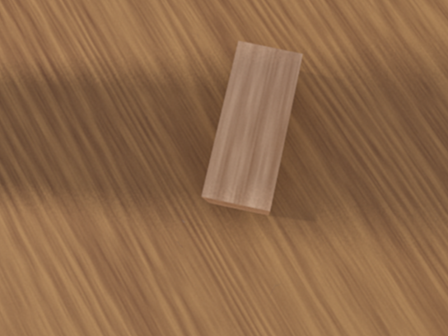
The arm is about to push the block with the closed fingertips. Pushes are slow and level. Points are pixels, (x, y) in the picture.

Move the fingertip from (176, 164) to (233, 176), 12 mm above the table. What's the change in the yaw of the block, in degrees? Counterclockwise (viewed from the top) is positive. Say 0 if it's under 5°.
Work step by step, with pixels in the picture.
In the picture, it goes mostly right.
The center of mass is at (253, 131).
The push's line passes below the center of mass.
Pushing right, below the center of mass, turns it counterclockwise.
Answer: 24
